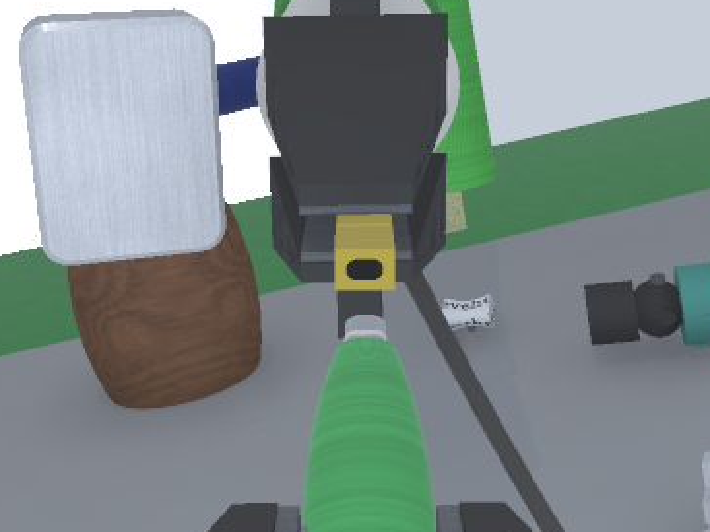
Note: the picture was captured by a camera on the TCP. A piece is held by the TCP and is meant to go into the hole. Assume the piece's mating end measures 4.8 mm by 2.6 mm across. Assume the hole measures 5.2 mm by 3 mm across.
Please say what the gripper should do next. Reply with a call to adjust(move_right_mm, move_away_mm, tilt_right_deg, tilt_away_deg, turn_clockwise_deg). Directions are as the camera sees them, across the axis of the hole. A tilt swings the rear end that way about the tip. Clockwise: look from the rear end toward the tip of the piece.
adjust(0.0, 0.0, 0, 0, 0)
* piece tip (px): [365, 320]
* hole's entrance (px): [364, 269]
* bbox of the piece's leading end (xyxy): [353, 314, 377, 326]
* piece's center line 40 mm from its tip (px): [368, 506]
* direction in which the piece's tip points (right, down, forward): [0.02, -0.31, 0.95]
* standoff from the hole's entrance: 18.1 mm
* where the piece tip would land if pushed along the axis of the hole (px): [364, 269]
